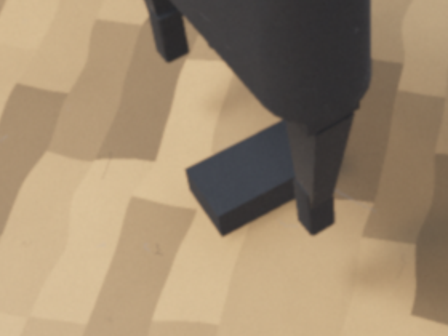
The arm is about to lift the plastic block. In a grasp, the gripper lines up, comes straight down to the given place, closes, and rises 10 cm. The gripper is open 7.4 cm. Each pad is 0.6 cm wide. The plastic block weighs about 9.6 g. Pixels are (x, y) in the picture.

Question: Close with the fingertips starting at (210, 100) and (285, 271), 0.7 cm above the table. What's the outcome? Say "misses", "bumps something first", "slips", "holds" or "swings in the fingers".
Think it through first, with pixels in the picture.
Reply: Way in: clear.
The fingers overlap it by 0.5 cm from their tips.
Width at the pads: 2.3 cm
Once gripped, the pads press on it about 10° from head-on.
Weight: about 9.6 g
Center of mass: (257, 175), 0.4 cm horizontally from the middle of where it's gripped
The pads can hold that.
Answer: holds
